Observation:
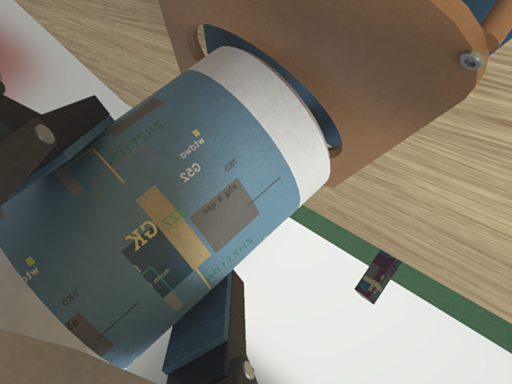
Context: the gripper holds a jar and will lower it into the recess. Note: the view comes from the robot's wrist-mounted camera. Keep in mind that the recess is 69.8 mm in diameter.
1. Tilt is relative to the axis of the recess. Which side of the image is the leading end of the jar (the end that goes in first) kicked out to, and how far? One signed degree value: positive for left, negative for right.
-11°
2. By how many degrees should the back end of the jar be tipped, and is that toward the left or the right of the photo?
11°, toward the right.
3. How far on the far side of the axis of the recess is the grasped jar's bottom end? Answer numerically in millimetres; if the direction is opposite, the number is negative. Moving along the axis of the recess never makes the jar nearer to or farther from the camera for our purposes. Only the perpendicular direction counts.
-11.8
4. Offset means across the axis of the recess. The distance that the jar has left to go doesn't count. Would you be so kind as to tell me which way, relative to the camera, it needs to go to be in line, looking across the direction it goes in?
Away from the camera
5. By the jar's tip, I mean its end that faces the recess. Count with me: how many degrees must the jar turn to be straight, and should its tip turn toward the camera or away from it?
6 degrees, toward the camera.
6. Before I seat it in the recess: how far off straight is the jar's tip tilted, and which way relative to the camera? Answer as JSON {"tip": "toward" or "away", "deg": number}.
{"tip": "away", "deg": 6}
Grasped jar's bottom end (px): (270, 117)
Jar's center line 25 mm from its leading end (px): (217, 160)
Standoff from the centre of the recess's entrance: 7.5 mm
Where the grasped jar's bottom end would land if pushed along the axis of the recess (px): (283, 101)
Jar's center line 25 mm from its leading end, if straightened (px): (227, 172)
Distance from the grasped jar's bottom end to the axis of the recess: 13.9 mm
